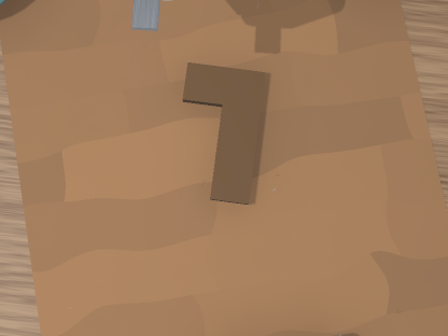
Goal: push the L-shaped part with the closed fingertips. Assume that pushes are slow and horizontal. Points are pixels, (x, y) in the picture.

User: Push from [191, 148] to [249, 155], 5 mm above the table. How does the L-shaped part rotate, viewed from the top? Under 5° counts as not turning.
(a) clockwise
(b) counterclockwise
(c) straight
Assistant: b
